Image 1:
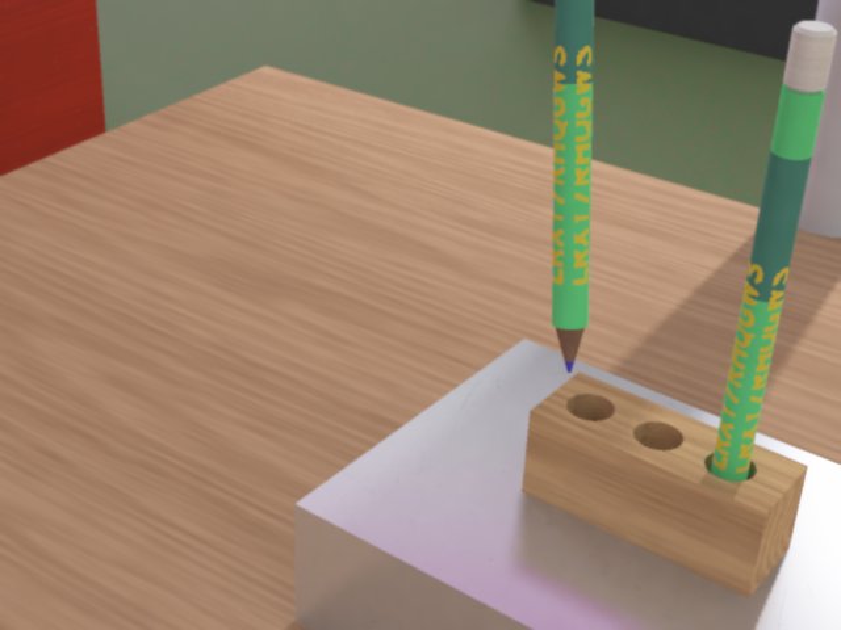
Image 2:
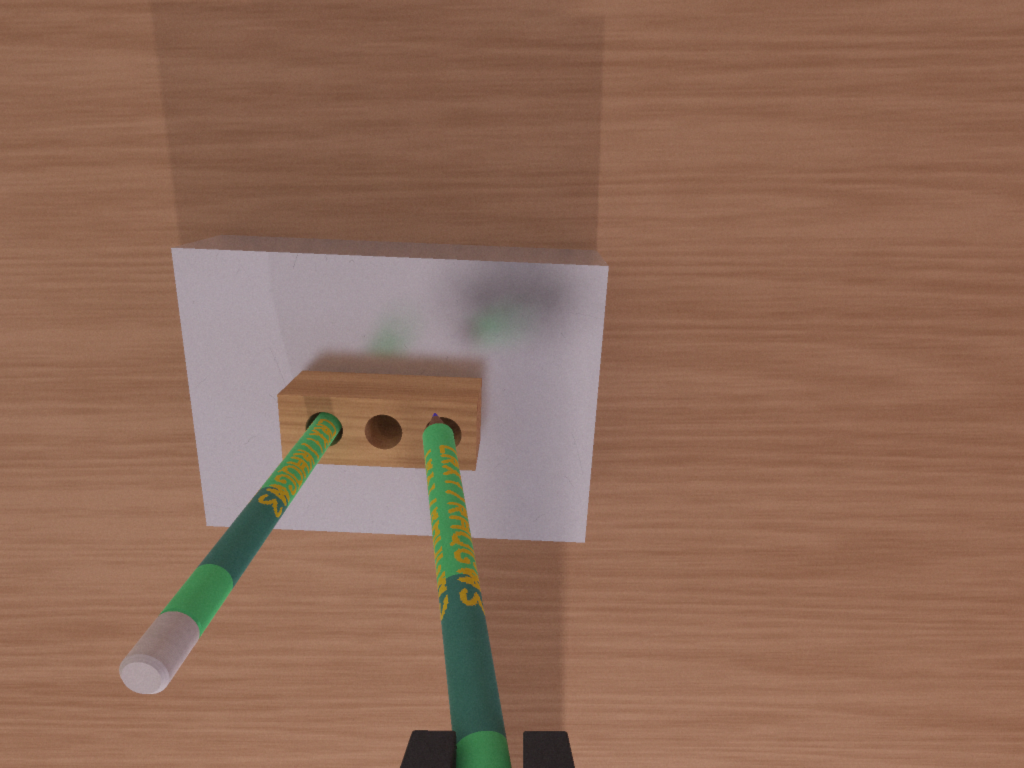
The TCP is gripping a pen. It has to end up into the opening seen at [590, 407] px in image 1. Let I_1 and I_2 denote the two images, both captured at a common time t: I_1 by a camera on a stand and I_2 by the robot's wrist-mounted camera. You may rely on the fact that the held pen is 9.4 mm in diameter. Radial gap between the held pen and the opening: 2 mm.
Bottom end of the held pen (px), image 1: (569,372)
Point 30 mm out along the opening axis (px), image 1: (602,313)
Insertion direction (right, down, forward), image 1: [-0.04, 0.86, 0.50]
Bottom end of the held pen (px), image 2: (435,414)
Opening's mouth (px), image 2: (442,434)
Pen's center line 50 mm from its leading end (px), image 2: (448,515)
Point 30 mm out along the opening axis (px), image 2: (431,472)
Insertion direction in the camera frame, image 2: [0.02, -0.33, 0.95]
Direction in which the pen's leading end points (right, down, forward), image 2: [-0.17, -0.48, 0.86]
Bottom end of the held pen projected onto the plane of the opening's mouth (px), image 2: (442,393)
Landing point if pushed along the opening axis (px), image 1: (562,432)
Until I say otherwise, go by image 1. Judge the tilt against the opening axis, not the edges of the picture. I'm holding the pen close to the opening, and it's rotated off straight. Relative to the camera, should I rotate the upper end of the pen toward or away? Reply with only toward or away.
toward
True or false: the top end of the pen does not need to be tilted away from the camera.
True
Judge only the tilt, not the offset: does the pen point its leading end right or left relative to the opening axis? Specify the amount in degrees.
Right, 6°
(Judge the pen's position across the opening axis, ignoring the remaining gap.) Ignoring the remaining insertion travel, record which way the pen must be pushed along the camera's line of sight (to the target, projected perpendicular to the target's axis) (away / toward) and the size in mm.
Away, 13.9 mm
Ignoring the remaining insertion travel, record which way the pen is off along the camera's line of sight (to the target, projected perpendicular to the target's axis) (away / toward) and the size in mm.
Toward, 13.9 mm
